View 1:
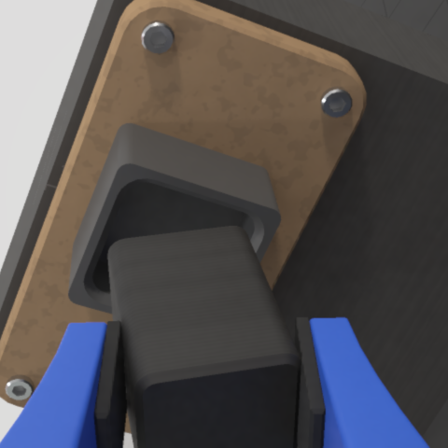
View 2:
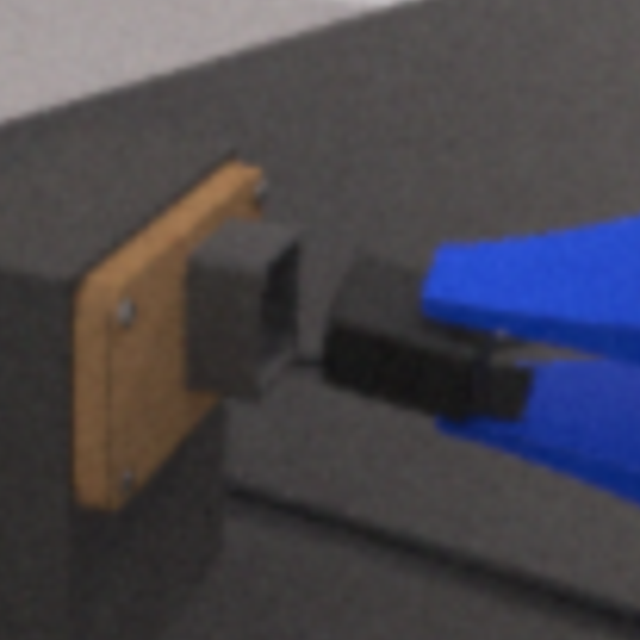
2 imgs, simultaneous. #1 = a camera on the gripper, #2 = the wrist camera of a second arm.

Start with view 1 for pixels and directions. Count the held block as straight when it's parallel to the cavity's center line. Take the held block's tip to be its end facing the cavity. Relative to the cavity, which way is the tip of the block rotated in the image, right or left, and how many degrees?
Left, 7 degrees
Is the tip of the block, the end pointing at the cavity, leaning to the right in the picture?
No
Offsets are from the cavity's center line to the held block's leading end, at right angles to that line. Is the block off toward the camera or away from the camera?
toward the camera
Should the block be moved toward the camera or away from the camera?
away from the camera
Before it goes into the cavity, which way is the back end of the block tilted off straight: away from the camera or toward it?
The back end is tilted 3° away from the camera.
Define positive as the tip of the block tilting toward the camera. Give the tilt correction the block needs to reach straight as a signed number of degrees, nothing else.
-3
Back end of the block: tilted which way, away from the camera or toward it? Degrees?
Away from the camera, 3°
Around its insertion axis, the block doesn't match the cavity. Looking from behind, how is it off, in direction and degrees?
Counter-clockwise by 23°
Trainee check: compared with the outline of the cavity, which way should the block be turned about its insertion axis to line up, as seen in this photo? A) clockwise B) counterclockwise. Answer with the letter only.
A
